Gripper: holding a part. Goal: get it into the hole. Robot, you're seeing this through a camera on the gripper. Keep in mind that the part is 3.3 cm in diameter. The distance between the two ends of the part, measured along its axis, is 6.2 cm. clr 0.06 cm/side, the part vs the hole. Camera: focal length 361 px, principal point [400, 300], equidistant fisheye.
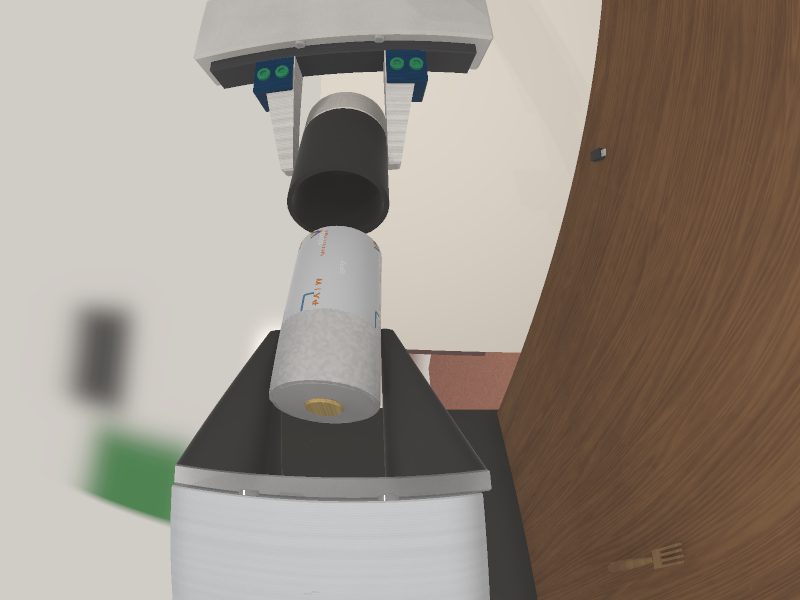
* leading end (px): [339, 257]
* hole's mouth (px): [337, 206]
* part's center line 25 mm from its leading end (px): [333, 308]
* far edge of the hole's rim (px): [335, 235]
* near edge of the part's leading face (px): [342, 225]
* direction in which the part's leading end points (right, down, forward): [-0.02, -0.78, 0.63]
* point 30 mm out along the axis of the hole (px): [332, 272]
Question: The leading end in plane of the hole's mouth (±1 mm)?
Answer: no
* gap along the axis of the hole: 11 mm
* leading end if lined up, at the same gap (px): [335, 227]
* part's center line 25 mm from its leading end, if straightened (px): [336, 314]
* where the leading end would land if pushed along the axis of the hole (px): [341, 237]
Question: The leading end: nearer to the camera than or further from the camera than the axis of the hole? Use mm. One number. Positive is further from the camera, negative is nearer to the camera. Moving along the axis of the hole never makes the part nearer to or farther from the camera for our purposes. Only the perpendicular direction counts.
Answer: 18
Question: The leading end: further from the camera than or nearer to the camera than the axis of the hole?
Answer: further
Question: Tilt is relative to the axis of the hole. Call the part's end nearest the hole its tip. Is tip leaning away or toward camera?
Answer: away
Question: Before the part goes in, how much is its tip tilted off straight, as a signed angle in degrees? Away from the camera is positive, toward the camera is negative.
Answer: +8°
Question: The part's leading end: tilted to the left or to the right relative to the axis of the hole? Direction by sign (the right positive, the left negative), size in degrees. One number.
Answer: 3
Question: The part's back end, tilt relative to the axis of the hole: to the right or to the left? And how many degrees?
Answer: 3 degrees left
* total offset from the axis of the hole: 18 mm
